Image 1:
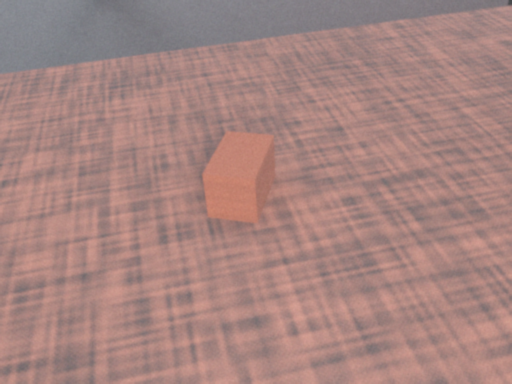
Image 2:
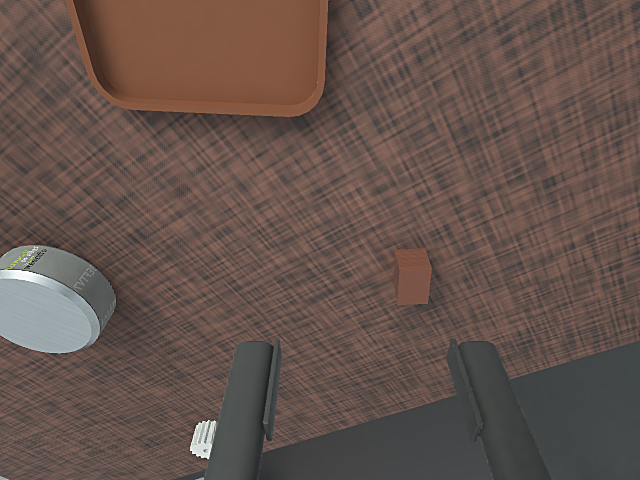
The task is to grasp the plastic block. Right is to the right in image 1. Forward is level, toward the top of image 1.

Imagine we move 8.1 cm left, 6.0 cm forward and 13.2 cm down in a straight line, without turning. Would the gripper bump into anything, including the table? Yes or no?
No
